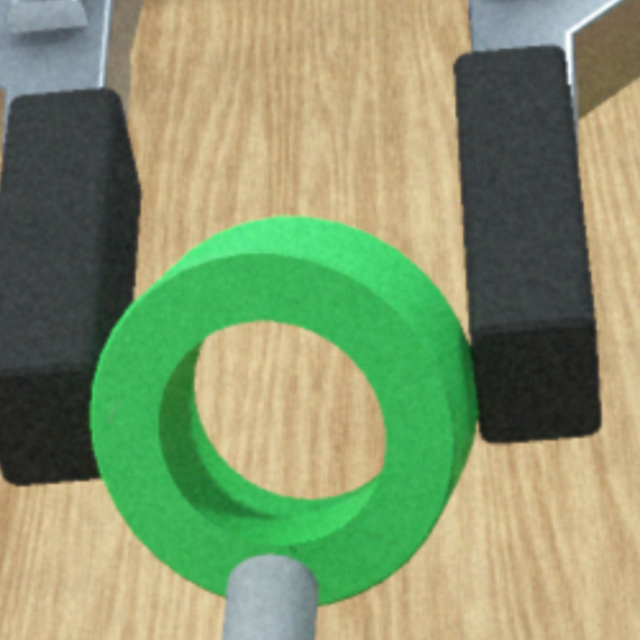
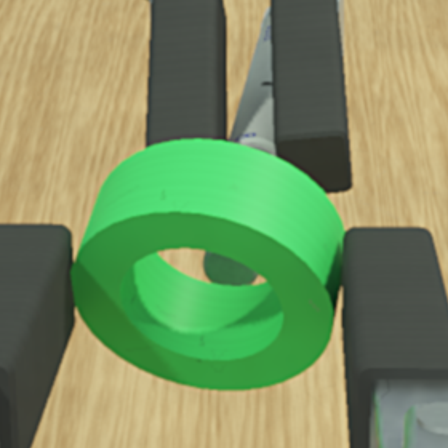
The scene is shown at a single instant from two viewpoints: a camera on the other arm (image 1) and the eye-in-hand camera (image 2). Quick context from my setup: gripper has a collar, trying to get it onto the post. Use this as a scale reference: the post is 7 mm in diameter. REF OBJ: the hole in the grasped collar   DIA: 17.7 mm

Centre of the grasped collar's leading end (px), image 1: (271, 435)
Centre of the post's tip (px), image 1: (273, 582)
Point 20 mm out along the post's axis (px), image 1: (290, 410)
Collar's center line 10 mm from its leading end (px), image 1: (299, 397)
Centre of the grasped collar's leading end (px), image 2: (221, 232)
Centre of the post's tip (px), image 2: (231, 266)
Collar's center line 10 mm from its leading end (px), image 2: (203, 298)
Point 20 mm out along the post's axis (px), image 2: (213, 340)
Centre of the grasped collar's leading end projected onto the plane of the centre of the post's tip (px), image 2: (228, 206)
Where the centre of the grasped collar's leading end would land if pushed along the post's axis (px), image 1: (263, 508)

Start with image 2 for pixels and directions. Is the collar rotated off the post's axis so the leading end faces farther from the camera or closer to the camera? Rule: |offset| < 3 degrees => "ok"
Closer

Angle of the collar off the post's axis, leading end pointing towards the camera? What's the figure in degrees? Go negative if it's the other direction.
25

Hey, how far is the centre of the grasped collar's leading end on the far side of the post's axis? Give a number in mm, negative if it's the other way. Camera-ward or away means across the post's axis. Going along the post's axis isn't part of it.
-7.4

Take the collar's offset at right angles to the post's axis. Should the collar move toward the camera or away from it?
away

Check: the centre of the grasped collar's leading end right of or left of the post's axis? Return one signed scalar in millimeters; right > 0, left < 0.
-2.0
